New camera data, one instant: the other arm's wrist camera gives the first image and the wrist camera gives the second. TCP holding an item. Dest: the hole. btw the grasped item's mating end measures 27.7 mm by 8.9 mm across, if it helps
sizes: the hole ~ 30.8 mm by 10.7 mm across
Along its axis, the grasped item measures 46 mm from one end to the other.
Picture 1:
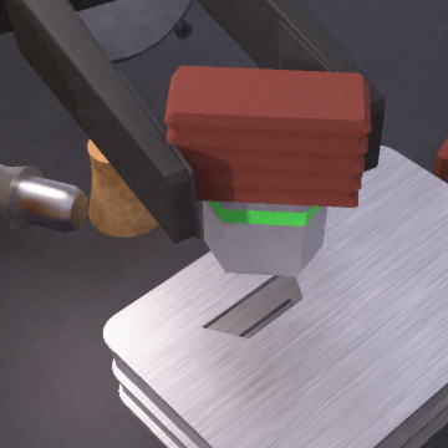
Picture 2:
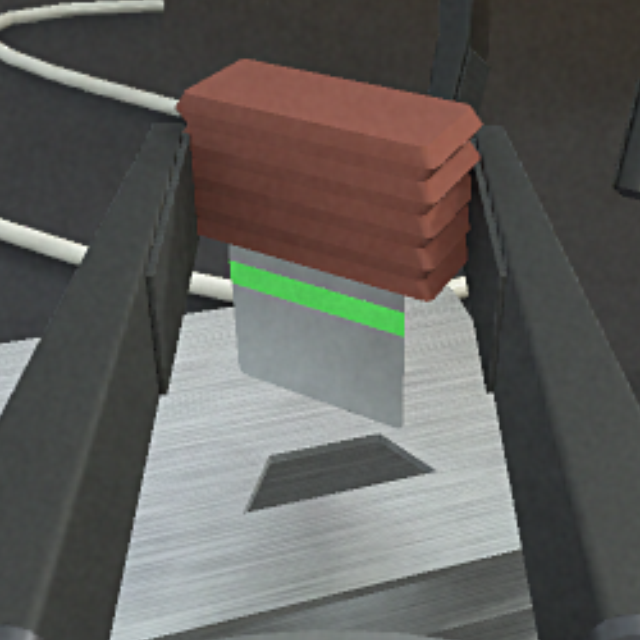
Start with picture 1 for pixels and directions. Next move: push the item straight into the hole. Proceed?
No. Roll the item 45° counterclockwise, as seen from its tail end. Then slide it straight in.

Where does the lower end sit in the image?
(262, 260)

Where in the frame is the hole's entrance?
(262, 306)

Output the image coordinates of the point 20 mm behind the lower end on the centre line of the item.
(265, 196)

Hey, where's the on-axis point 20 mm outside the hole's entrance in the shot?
(261, 250)

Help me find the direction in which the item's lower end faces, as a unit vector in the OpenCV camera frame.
[-0.01, 0.56, 0.83]

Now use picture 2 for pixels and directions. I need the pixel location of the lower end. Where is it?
(333, 384)

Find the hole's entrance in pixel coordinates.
(333, 467)

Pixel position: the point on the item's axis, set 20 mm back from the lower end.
(330, 271)

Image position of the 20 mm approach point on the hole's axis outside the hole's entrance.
(334, 367)

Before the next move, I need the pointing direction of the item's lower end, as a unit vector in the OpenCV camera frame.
[0.00, 0.87, 0.49]

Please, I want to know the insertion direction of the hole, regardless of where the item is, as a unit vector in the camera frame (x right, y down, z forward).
[-0.03, 0.86, 0.51]

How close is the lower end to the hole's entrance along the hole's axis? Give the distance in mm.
16.6 mm

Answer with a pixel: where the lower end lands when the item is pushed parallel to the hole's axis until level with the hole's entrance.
(333, 466)

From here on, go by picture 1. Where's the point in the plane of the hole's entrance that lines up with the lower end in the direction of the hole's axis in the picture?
(262, 306)
